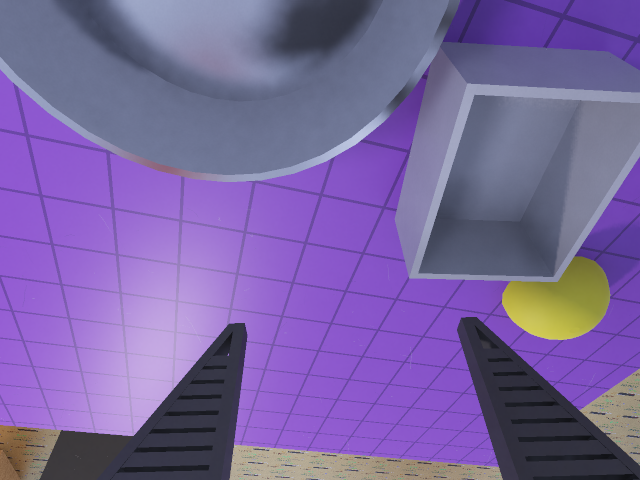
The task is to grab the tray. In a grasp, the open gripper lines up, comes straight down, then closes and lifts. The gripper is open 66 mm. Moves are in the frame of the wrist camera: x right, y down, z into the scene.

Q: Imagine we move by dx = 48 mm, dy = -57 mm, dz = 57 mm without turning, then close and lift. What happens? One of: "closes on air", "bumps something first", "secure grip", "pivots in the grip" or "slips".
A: secure grip

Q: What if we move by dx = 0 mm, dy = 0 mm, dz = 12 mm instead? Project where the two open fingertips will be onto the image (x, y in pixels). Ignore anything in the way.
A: (252, 321) and (447, 316)

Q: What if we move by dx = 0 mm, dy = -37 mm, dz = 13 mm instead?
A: (253, 213) and (446, 208)

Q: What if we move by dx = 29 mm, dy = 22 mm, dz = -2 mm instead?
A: (338, 402) and (554, 396)

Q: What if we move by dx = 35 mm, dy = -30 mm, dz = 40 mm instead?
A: (349, 234) and (510, 230)
